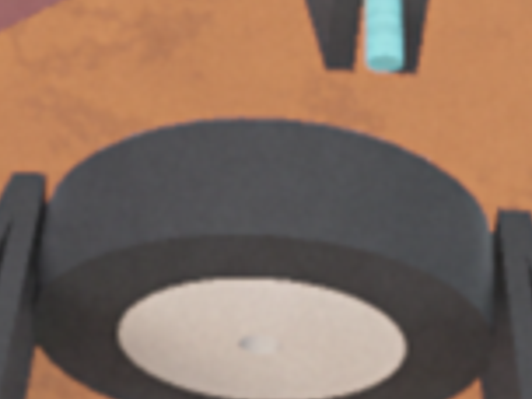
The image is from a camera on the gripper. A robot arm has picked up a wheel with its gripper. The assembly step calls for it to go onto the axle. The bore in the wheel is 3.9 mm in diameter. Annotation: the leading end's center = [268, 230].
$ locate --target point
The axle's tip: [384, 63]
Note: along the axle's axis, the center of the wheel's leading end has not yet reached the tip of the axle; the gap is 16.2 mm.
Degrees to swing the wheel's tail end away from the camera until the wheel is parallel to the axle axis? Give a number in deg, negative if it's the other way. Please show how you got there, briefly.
Leading end at [268, 230]
10 mm back along its center line: [262, 331]
If it were straight, that would be at [266, 335]
The difference has a component of 3.8 px towards the camera
At about 3.89 px/mm, that's 3.8 / 3.89 = 1.0 mm
Its tail end leans asin(1.0 / 10) = 6° that way, so its leading end points away from the camera
Answer: 6
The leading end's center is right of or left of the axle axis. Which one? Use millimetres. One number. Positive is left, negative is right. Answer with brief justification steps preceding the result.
Leading end at [268, 230], axle at [384, 63]
Gap along the axis ≈ 16.2 mm
Pushed straight on, it lands at [270, 73]
Its miss has a component of 114.1 px left
Scale that way ≈ 10.58 px/mm
Offset = 114.1 / 10.58 = 10.8 mm
Answer: 10.8
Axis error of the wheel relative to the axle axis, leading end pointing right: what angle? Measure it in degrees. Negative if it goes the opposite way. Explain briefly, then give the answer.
Leading end at [268, 230]
10 mm back along its center line: [262, 331]
If it were straight, that would be at [266, 335]
The difference has a component of 4.4 px left
At about 11.4 px/mm, that's 4.4 / 11.4 = 0.4 mm
Its tail end leans asin(0.4 / 10) = 2° that way, so its leading end points right
Answer: 2
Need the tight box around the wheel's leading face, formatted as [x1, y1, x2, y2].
[48, 111, 491, 326]
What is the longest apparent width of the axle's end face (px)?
36 px
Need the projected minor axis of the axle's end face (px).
17 px
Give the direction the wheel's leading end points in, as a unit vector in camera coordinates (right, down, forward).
[0.06, -0.83, 0.55]
